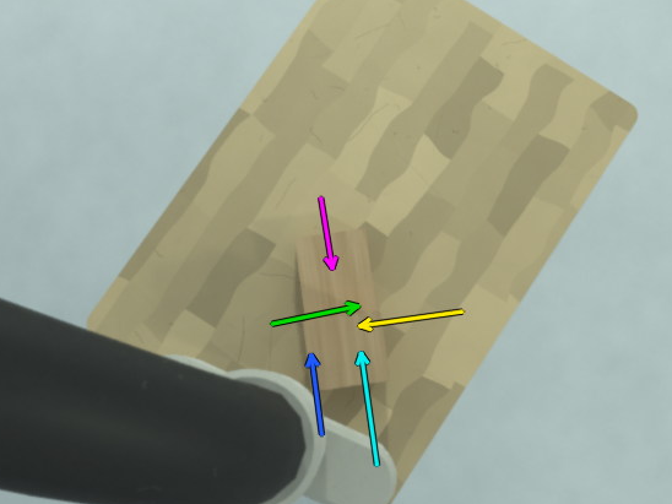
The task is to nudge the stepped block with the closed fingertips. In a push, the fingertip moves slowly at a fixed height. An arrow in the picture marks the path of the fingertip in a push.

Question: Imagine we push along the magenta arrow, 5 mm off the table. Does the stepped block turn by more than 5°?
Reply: No.

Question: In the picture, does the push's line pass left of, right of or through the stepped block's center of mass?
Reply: Through it

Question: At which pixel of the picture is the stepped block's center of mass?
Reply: [343, 329]

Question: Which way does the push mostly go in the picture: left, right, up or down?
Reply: down

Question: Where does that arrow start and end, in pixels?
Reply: From [321, 198] to [332, 268]
